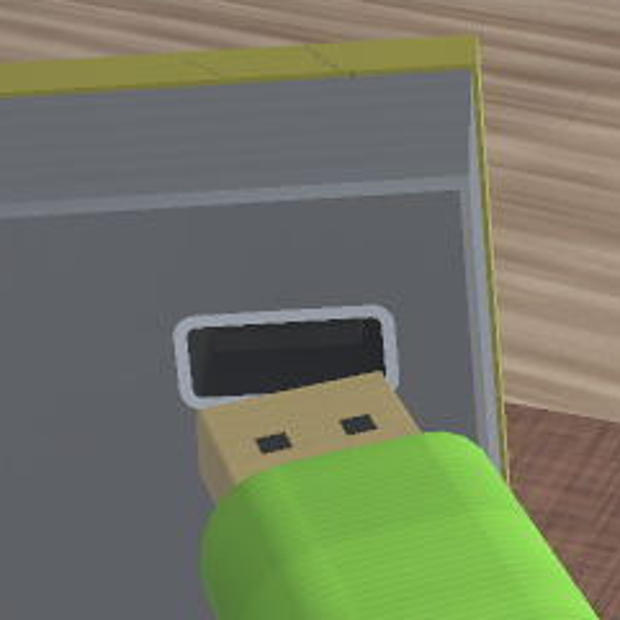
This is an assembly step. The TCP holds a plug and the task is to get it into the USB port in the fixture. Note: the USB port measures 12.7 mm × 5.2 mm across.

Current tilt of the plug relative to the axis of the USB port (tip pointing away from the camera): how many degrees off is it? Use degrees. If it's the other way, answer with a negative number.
4.9
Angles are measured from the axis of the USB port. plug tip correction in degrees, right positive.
20.4
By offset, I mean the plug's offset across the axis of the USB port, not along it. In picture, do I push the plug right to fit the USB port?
No
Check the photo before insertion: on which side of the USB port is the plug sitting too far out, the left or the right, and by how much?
The right, 0.8 mm
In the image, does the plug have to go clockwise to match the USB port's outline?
No.
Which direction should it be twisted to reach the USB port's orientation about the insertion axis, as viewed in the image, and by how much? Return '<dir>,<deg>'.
counterclockwise,3.2
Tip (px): [290, 420]
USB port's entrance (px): [286, 357]
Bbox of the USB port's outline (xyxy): [185, 315, 387, 398]
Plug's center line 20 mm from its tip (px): [392, 601]
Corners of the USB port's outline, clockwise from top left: [185, 328], [381, 315], [387, 386], [193, 398]
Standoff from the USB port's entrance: 7.2 mm
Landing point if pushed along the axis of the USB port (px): [299, 358]
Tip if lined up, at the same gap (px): [277, 418]
